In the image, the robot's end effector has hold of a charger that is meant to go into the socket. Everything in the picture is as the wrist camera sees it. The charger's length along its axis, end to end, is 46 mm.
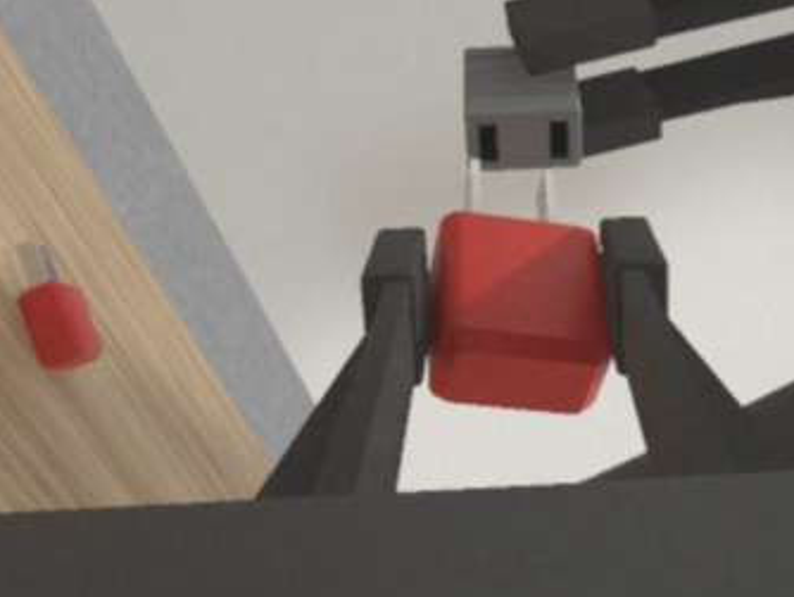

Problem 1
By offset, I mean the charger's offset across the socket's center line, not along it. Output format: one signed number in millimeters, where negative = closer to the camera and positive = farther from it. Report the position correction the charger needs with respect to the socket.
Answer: 1.2
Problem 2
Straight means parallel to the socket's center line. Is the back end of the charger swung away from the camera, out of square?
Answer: Yes
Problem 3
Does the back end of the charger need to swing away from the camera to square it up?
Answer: No
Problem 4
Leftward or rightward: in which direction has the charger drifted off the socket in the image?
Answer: Leftward
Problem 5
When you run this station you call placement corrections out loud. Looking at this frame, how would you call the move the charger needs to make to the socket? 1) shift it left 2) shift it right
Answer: 2
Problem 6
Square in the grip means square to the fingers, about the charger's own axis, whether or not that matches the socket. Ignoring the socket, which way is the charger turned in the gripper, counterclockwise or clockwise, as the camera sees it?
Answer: It's turned clockwise in the gripper.
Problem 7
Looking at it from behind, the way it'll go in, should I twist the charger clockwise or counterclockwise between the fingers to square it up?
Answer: counterclockwise
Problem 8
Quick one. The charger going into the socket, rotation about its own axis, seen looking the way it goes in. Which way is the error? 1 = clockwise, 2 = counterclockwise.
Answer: 1
